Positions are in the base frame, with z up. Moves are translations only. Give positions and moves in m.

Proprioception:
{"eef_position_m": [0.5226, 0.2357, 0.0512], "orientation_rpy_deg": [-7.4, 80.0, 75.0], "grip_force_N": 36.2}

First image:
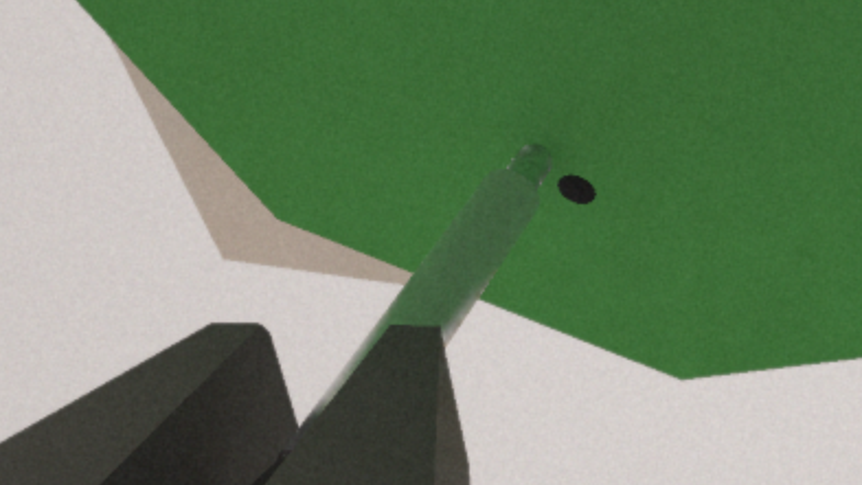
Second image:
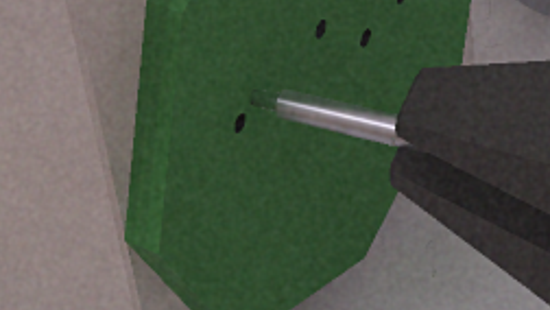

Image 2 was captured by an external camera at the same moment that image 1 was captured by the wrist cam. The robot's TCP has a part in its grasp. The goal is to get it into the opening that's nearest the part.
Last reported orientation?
[-7.4, 80.0, 75.0]
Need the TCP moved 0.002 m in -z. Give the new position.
[0.5226, 0.2357, 0.0492]
